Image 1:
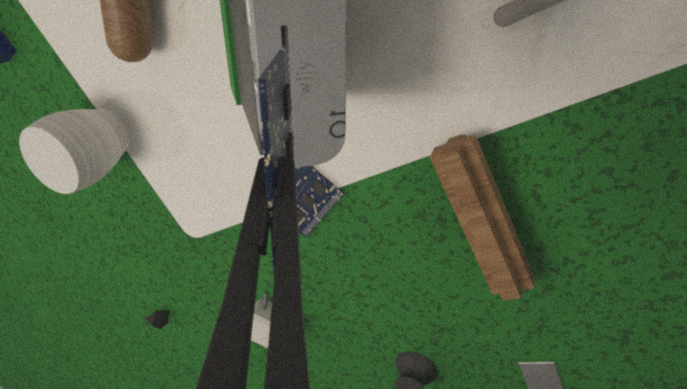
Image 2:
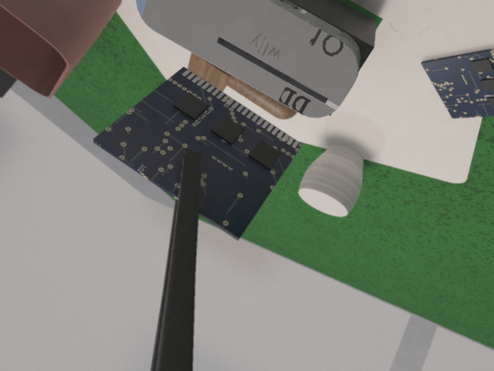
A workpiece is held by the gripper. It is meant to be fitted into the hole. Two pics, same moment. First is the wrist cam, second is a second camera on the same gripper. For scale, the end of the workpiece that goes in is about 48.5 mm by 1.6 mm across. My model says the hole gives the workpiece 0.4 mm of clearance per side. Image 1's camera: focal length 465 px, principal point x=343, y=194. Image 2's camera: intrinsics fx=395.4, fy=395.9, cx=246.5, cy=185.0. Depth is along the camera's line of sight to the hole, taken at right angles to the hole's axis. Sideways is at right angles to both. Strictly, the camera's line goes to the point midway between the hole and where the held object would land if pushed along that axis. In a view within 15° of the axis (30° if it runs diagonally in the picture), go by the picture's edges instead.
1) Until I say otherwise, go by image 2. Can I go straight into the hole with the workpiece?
Not yet. Swing the workpiece's rear end 12° right and 13° toward the top of the picture, pivoting on its leading end. Move the workpiece 3.2 mm right and 4.7 mm toward the top of the picture. Then push it straight in.
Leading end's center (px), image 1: x=290, y=127
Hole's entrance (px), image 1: x=288, y=96
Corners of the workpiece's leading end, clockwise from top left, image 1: x=283, y=47, x=288, y=47, x=296, y=196, x=291, y=196
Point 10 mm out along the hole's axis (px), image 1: x=294, y=105
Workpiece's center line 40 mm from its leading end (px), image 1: x=272, y=181
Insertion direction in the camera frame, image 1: [-0.30, -0.50, 0.81]
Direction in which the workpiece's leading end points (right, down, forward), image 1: [0.00, -0.44, 0.90]
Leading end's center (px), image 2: x=242, y=106
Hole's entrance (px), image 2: x=272, y=70
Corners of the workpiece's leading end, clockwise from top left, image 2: x=185, y=66, x=301, y=143, x=299, y=146, x=184, y=70
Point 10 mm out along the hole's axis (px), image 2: x=266, y=77
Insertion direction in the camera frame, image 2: [0.28, -0.49, 0.82]
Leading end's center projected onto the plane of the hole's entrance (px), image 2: x=264, y=81
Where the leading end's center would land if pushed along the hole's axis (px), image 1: x=272, y=95
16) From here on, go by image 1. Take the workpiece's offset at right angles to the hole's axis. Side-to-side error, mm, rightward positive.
-4.7 mm
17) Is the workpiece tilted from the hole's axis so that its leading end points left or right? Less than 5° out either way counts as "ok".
Right
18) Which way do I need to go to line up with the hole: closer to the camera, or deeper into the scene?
Deeper into the scene.
